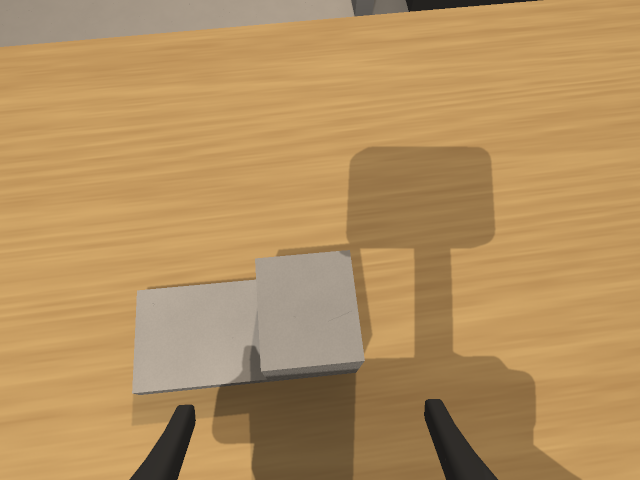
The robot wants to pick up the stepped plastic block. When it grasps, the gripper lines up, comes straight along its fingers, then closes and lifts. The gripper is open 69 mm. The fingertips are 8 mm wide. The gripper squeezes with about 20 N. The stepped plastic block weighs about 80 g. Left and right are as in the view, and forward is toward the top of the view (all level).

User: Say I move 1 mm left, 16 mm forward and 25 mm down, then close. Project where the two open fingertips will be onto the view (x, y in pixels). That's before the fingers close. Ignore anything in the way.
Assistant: (213, 368) and (403, 364)

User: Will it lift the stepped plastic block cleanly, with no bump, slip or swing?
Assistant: No
